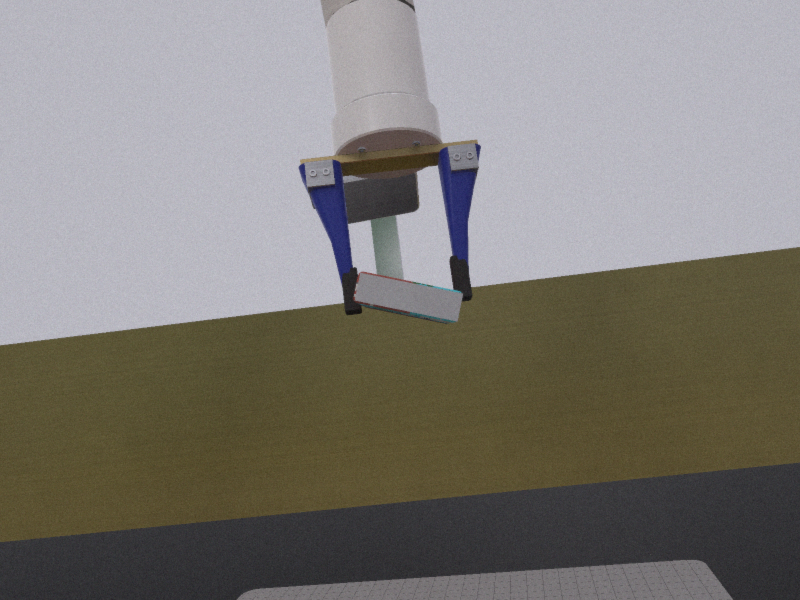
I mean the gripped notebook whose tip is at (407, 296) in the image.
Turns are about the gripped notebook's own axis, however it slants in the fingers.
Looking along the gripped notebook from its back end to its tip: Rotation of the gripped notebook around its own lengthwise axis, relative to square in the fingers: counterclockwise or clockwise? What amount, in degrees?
18° counterclockwise

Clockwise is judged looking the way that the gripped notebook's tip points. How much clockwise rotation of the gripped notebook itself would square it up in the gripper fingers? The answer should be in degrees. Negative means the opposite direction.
18

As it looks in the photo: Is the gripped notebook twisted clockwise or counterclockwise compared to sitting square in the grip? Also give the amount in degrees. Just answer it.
18° clockwise

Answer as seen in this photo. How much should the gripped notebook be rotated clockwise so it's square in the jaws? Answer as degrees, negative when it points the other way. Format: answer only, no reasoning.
-18
